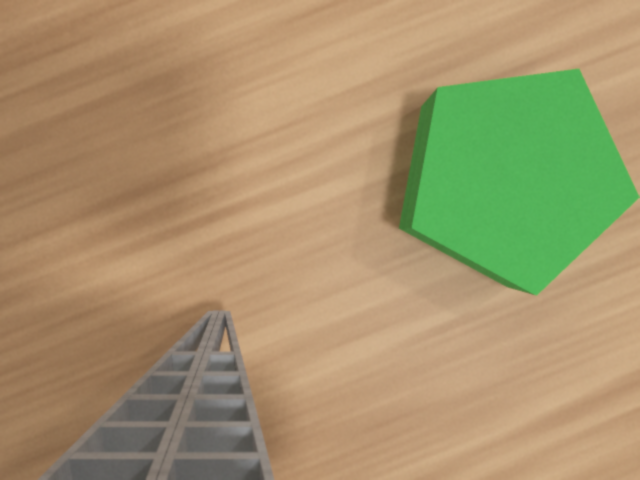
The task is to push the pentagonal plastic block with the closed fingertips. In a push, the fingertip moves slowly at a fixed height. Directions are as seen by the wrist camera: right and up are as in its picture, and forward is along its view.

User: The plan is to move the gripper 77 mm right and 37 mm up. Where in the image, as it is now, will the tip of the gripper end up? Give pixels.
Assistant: (496, 185)

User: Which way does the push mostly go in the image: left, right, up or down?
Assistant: right

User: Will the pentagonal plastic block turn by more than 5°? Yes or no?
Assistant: No

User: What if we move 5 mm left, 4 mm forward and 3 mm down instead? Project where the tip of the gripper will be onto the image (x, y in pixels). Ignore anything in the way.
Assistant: (202, 325)

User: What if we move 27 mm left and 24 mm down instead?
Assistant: (121, 402)
